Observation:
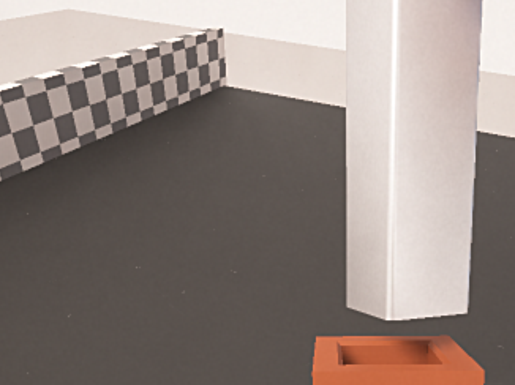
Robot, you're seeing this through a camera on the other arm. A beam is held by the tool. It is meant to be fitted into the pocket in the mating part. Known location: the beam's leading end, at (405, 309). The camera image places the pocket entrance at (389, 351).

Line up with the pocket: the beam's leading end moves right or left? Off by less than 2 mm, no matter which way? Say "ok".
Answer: Left
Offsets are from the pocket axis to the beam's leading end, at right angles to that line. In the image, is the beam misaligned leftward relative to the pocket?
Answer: No
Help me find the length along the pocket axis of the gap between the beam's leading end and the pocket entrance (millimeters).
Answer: 8.5
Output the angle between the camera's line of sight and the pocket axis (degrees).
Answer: 77
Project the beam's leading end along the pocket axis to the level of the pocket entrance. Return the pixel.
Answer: (404, 346)
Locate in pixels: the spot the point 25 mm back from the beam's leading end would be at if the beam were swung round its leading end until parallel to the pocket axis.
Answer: (407, 192)
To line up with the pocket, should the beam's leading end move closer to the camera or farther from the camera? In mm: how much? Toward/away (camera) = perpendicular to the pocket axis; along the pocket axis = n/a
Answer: 4.8 mm closer
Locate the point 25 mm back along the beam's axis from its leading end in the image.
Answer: (407, 192)
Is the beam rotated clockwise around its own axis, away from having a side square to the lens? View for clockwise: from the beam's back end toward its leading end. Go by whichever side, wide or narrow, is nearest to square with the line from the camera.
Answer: No
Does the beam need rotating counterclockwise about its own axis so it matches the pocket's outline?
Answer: No
